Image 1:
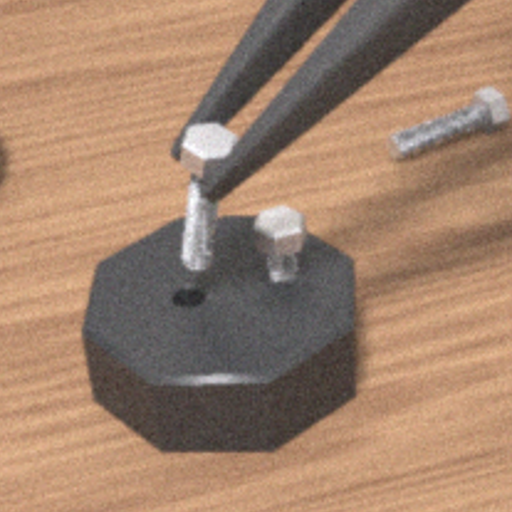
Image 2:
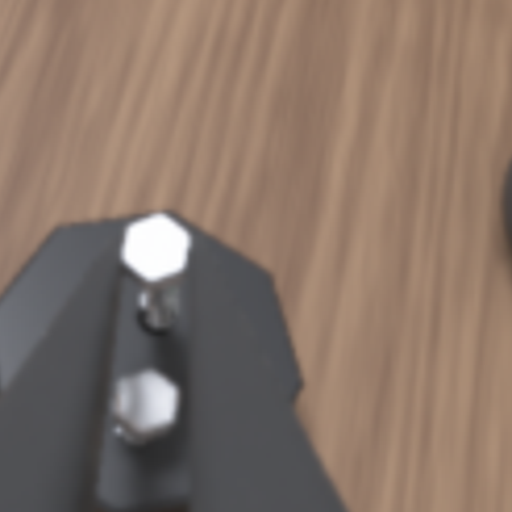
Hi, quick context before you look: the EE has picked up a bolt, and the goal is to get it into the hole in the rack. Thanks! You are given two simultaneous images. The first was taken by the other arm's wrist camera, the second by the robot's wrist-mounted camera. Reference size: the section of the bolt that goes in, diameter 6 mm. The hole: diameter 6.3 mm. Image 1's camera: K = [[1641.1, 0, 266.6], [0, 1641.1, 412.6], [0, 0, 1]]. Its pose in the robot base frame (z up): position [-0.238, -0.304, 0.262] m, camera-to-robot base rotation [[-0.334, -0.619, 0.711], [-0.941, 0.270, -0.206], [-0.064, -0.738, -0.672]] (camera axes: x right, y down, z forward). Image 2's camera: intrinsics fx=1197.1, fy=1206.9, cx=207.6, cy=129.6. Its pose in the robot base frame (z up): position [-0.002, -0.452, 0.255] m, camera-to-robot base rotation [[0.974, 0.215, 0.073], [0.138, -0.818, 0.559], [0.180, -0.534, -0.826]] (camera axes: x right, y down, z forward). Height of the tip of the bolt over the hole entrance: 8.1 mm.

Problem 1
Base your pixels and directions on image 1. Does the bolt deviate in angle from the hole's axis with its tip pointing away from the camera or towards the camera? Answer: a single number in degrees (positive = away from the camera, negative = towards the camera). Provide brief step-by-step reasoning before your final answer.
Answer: Tip at (196, 260)
20 mm back along its center line: (205, 180)
If it were straight, that would be at (186, 174)
The difference has a component of 7.1 px towards the camera
At about 3.04 px/mm, that's 7.1 / 3.04 = 2.3 mm
Its upper end leans asin(2.3 / 20) = 7° that way, so its tip points away from the camera
So: 7

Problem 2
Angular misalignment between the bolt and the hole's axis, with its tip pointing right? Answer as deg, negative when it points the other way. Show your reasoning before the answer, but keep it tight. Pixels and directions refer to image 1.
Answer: Tip at (196, 260)
20 mm back along its center line: (205, 180)
If it were straight, that would be at (186, 174)
The difference has a component of 18.1 px right
At about 5.4 px/mm, that's 18.1 / 5.4 = 3.4 mm
Its upper end leans asin(3.4 / 20) = 10° that way, so its tip points left
So: -10

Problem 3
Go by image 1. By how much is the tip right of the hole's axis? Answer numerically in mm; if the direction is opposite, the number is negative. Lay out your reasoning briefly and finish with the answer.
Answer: Tip at (196, 260), hole at (188, 296)
Gap along the axis ≈ 8.1 mm
Pushed straight in, it lands at (200, 293)
Its miss has a component of 12.1 px right
Scale that way ≈ 5.08 px/mm
Offset = 12.1 / 5.08 = 2.4 mm
So: 2.4

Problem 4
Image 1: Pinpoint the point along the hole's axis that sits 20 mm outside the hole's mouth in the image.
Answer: (178, 213)

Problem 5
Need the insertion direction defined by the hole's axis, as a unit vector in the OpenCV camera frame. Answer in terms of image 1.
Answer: [0.06, 0.74, 0.67]

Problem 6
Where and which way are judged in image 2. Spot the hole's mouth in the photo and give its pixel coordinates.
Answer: (156, 317)

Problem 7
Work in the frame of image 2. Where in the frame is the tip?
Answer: (161, 311)

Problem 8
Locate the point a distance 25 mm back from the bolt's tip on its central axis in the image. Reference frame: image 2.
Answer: (157, 259)

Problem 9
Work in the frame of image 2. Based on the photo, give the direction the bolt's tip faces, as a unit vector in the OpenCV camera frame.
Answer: [-0.01, 0.44, 0.90]

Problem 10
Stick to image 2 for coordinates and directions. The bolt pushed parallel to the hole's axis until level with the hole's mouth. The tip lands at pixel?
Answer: (154, 330)

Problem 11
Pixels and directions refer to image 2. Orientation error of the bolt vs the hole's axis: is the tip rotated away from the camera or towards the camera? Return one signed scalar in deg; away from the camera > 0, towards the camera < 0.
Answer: 9

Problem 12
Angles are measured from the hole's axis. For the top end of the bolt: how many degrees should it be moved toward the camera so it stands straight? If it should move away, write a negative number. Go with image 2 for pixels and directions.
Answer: -9°
